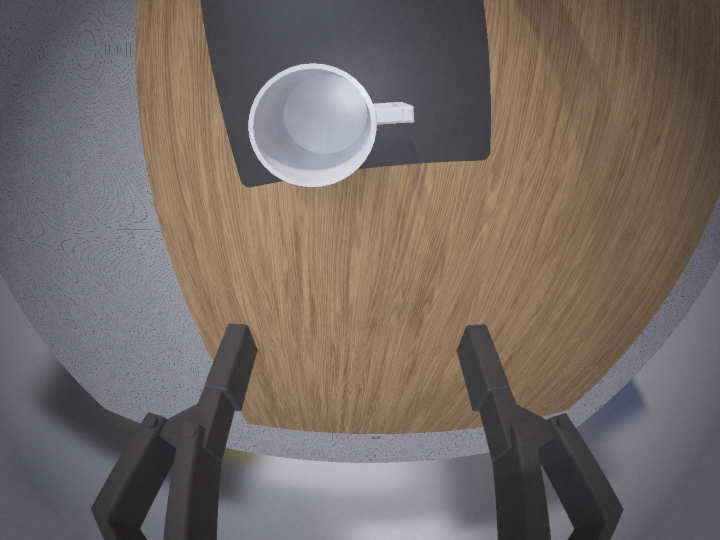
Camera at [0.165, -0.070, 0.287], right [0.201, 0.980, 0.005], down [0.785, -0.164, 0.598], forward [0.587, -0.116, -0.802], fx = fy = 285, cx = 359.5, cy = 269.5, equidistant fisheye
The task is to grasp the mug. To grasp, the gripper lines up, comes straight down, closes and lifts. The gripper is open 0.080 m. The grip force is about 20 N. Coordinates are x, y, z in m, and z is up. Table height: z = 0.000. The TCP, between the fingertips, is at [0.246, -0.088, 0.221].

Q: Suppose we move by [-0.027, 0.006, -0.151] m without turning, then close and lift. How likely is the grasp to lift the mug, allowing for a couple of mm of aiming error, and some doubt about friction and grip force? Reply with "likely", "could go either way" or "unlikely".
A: could go either way

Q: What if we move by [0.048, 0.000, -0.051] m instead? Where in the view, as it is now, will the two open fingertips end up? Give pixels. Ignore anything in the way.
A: [308, 323] and [436, 323]

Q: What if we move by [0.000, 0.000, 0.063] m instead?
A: [211, 503] and [502, 503]
